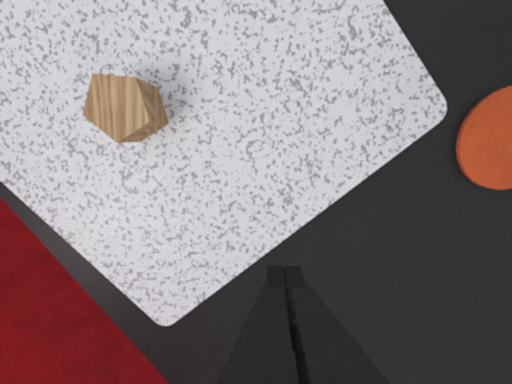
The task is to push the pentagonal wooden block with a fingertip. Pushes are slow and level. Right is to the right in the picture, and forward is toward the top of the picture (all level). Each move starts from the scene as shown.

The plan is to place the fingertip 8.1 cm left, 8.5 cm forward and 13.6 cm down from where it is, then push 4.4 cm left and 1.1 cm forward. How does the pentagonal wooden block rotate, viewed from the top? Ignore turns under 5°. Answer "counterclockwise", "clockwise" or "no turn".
counterclockwise

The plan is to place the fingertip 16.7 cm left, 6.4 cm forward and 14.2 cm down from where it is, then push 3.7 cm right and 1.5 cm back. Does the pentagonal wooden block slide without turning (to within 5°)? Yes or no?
No

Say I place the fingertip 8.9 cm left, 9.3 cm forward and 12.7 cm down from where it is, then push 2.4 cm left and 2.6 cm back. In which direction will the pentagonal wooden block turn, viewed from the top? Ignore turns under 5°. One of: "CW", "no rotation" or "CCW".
CW

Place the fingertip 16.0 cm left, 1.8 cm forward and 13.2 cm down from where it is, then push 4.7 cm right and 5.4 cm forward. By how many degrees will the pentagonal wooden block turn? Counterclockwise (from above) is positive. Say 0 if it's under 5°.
45

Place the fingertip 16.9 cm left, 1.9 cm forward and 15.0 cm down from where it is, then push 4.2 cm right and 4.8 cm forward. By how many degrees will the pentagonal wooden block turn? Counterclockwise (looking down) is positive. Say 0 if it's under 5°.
35

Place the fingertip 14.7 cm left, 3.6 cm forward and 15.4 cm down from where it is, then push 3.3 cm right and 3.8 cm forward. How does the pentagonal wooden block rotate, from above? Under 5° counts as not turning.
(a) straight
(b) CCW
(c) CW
b
